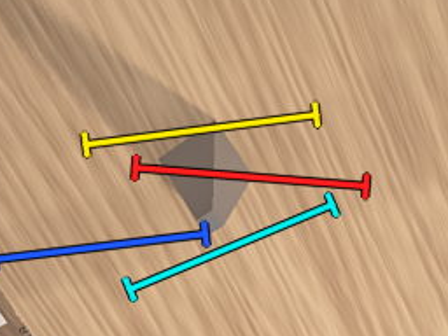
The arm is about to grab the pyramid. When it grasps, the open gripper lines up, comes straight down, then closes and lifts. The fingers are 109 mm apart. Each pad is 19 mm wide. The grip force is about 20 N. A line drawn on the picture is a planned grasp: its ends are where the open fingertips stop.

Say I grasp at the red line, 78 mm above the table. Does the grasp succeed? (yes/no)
no
